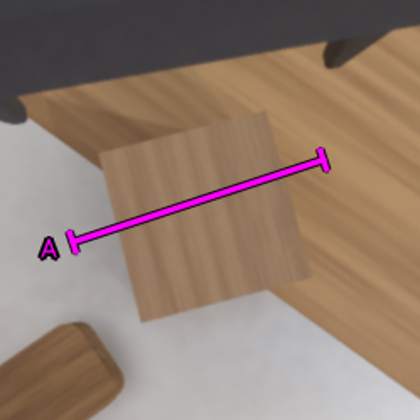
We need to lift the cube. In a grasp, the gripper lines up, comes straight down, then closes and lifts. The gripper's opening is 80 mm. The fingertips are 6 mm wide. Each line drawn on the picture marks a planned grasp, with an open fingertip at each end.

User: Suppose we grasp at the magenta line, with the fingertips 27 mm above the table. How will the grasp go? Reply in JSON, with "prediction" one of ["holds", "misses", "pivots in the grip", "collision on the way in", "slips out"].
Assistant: {"prediction": "holds"}
